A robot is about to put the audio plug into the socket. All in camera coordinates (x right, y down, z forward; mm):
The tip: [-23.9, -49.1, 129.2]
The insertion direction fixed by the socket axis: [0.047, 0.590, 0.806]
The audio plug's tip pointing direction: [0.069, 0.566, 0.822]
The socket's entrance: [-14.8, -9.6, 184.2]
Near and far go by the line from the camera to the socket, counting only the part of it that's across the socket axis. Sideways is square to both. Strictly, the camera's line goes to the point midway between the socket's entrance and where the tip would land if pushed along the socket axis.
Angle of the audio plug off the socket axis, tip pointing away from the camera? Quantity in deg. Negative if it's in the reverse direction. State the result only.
1.4

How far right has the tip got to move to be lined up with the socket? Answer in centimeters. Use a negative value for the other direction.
0.59

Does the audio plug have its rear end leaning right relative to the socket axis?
No
